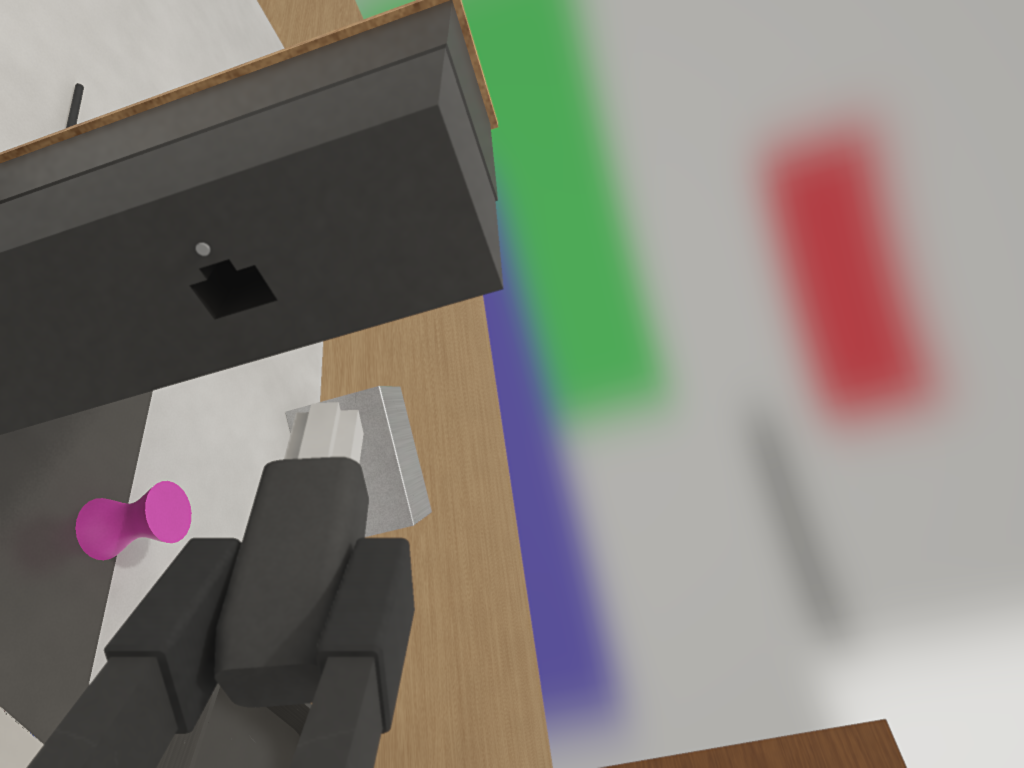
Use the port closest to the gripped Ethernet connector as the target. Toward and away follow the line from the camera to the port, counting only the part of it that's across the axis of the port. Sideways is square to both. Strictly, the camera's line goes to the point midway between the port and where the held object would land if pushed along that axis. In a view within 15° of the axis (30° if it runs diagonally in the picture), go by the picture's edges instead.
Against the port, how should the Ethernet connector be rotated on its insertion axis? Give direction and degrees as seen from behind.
Anticlockwise 17°
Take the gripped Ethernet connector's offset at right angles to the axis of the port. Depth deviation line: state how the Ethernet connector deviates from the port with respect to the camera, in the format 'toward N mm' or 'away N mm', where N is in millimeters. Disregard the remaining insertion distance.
away 18.9 mm
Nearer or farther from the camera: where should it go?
nearer
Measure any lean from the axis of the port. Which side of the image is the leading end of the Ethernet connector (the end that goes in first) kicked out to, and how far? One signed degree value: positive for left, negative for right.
2°
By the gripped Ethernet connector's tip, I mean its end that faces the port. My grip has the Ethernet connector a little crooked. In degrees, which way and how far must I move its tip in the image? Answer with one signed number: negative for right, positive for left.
-2°
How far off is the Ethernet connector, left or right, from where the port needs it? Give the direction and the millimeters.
23.0 mm right
